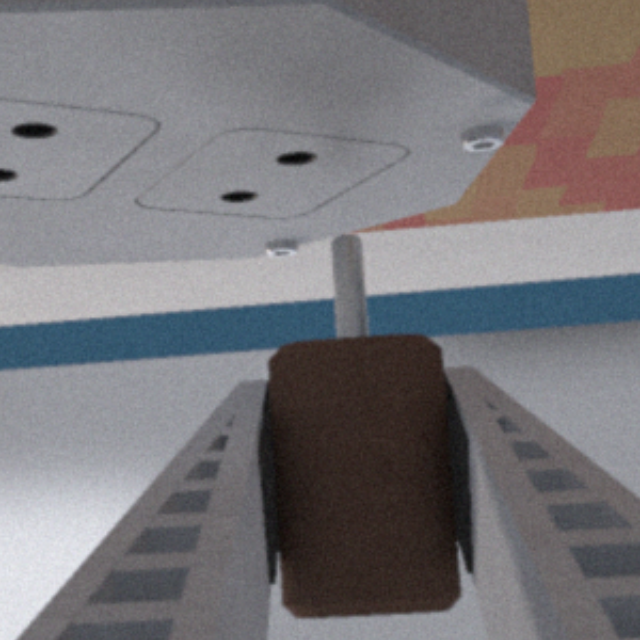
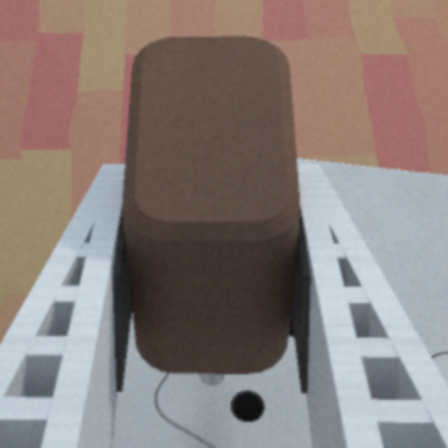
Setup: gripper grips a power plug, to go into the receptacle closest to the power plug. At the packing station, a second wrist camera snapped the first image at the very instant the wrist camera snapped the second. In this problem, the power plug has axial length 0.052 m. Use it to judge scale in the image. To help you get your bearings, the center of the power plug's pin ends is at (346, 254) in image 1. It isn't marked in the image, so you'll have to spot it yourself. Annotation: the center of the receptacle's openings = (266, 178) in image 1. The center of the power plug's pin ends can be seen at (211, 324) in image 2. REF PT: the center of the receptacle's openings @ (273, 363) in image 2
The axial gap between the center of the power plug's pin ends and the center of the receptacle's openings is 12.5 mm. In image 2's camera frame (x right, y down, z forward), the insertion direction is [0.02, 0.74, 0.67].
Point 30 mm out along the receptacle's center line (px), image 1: (278, 375)
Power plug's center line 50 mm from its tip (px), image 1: (370, 596)
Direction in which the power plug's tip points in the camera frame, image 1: [-0.05, -0.99, 0.15]
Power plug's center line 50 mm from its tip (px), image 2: (210, 130)
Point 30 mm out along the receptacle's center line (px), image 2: (280, 266)
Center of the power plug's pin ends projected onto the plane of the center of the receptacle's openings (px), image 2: (211, 363)
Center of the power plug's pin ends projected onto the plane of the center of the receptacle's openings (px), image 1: (340, 172)

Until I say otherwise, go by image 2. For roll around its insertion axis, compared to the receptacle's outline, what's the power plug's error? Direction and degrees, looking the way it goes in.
Counterclockwise 31°

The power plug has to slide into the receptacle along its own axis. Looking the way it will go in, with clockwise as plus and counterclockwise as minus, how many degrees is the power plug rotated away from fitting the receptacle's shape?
-31°

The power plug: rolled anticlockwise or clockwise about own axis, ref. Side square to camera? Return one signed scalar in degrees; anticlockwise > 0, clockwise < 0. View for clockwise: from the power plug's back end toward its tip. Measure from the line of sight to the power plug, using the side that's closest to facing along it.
0
